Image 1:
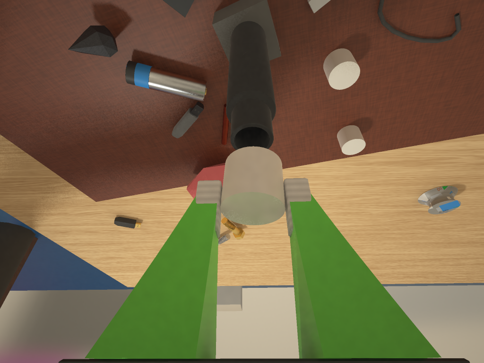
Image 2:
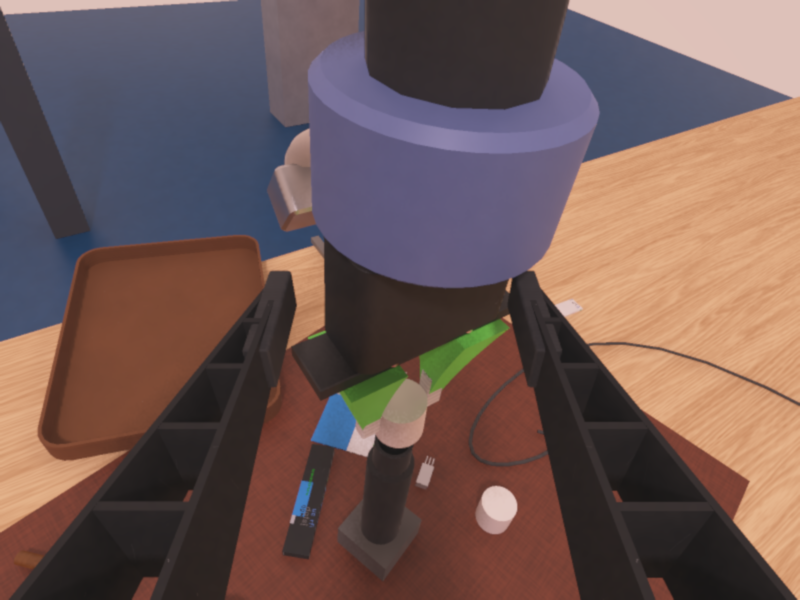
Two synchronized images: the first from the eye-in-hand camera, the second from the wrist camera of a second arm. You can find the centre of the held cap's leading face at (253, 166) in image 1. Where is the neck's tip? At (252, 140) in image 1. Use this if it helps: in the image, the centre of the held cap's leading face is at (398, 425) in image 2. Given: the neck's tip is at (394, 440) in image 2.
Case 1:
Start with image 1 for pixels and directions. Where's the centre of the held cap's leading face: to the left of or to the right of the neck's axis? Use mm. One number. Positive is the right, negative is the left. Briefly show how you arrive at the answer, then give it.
Leading end at (253, 166), neck at (252, 140)
Gap along the axis ≈ 14.6 mm
Pushed straight on, it lands at (252, 142)
Its miss has a component of 0.5 px to the right
Scale that way ≈ 2.18 px/mm
Offset = 0.5 / 2.18 = 0.2 mm
Final answer: 0.2
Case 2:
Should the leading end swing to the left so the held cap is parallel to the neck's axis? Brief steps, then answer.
Leading end at (253, 166)
20 mm back along its center line: (252, 206)
If it were straight, that would be at (255, 206)
The difference has a component of 2.4 px to the left
At about 2.68 px/mm, that's 2.4 / 2.68 = 0.9 mm
Its rear end leans asin(0.9 / 20) = 3° that way, so its leading end points to the right
Final answer: Yes
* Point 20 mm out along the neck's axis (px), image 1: (253, 174)
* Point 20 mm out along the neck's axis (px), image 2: (398, 417)
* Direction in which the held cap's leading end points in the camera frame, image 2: [-0.06, 0.70, 0.71]
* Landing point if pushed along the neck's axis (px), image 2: (395, 441)
